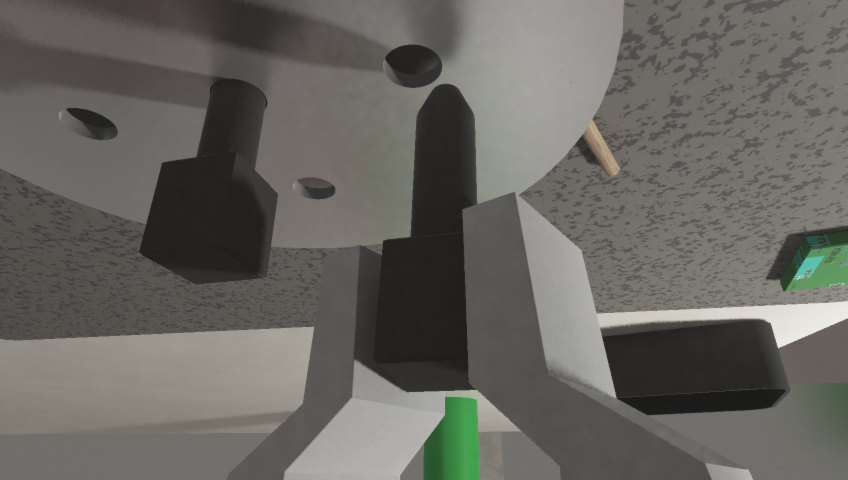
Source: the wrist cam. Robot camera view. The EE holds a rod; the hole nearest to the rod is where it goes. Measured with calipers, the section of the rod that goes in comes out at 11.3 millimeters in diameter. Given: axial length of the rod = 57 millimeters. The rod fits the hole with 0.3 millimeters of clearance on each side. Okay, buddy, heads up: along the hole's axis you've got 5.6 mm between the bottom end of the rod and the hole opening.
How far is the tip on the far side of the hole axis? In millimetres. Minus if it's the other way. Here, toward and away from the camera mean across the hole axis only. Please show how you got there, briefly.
Tip at (445, 95), hole at (412, 67)
Gap along the axis ≈ 5.6 mm
Pushed straight in, it lands at (445, 73)
Its miss has a component of 7.0 px to the far side
Scale that way ≈ 3.57 px/mm
Offset = 7.0 / 3.57 = 2.0 mm
Answer: 2.0
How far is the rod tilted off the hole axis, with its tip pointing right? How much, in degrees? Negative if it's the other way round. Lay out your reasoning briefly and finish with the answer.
Tip at (445, 95)
50 mm back along its center line: (443, 333)
If it were straight, that would be at (451, 342)
The difference has a component of 9.2 px left
At about 6.48 px/mm, that's 9.2 / 6.48 = 1.4 mm
Its back end leans asin(1.4 / 50) = 2° that way, so its tip points right
Answer: 2
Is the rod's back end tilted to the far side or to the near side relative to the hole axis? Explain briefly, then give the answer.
Tip at (445, 95)
50 mm back along its center line: (443, 333)
If it were straight, that would be at (451, 342)
The difference has a component of 7.9 px to the near side
At about 1.69 px/mm, that's 7.9 / 1.69 = 4.7 mm
Its back end leans asin(4.7 / 50) = 5° that way, so its tip points to the far side
Answer: near side
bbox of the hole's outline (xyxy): [383, 44, 442, 87]
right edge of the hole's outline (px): (442, 67)
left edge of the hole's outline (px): (383, 67)
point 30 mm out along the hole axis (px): (411, 196)
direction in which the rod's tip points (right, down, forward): [0.03, -0.86, 0.51]
